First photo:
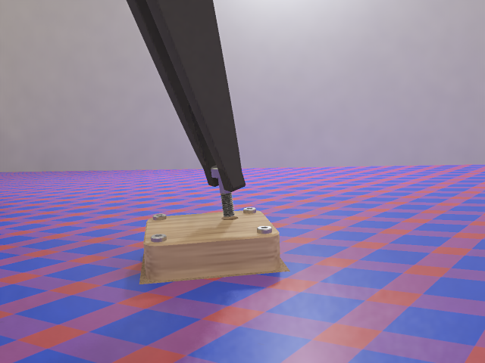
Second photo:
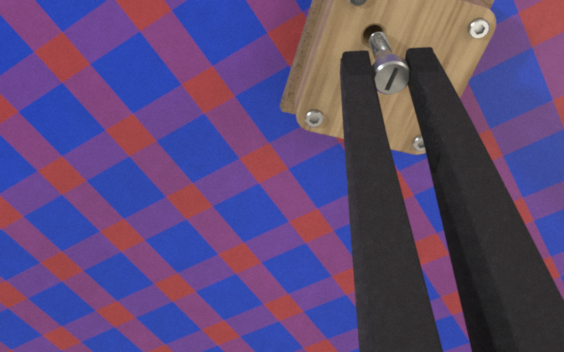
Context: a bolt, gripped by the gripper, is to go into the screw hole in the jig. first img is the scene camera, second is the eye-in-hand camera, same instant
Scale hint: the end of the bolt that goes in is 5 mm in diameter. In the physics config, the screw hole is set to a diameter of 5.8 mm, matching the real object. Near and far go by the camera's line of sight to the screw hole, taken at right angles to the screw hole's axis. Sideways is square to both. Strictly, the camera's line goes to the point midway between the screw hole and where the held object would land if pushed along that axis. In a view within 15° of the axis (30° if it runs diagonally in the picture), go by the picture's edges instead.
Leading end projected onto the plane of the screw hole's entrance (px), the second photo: x=376, y=37
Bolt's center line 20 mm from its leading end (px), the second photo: x=391, y=77
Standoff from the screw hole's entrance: 1 mm
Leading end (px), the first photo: x=229, y=215
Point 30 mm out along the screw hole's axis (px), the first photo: x=226, y=145
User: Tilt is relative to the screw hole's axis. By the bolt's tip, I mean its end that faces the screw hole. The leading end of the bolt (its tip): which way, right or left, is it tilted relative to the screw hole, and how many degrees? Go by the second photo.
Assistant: Right, 3°
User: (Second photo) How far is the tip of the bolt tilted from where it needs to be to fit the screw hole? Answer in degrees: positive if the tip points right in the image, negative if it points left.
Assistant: +3°
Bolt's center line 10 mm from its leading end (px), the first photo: x=225, y=192
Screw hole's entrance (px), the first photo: x=229, y=218
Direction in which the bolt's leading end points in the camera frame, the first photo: [0.13, 0.97, 0.19]
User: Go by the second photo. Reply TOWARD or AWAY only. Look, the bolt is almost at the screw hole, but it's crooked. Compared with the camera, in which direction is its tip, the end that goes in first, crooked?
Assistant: TOWARD
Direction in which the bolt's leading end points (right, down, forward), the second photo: [-0.03, -0.65, 0.76]
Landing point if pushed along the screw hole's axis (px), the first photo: x=229, y=218
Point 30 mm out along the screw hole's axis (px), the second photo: x=396, y=84
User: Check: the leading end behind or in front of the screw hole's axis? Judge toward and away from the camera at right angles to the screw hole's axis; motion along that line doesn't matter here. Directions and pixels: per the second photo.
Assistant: Behind
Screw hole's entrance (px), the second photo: x=373, y=35
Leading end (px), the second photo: x=377, y=39
